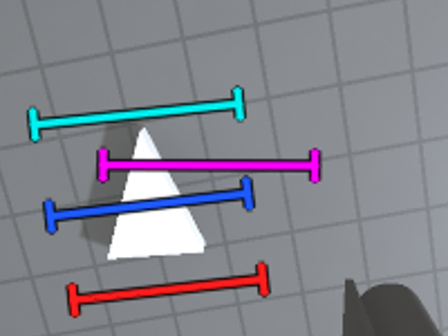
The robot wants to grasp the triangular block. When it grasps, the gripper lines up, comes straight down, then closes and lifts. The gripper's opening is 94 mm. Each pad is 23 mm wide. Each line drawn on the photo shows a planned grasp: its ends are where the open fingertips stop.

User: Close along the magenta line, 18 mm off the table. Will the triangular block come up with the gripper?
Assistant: No
